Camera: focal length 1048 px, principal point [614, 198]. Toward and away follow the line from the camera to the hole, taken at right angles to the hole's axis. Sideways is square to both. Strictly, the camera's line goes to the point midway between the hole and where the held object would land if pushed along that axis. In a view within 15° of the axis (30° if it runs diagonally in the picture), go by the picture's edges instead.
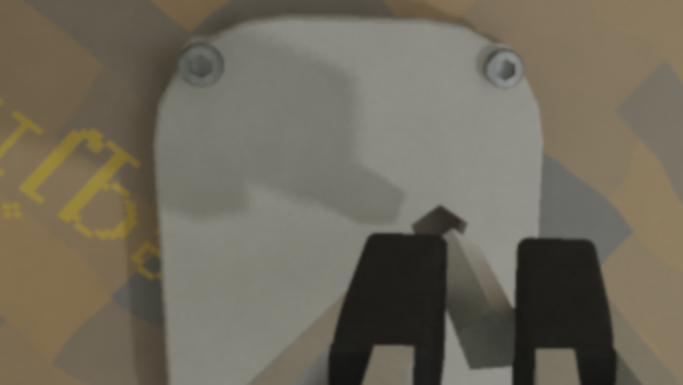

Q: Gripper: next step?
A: It's lined up and straight, so push it straight in.
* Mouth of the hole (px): [439, 232]
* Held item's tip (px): [451, 256]
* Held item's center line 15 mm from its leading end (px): [474, 306]
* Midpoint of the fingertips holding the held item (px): [480, 301]
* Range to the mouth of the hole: 13.4 cm
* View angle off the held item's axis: 23°
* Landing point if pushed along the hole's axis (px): [440, 232]
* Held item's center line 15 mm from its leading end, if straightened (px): [475, 305]
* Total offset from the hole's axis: 0.1 mm
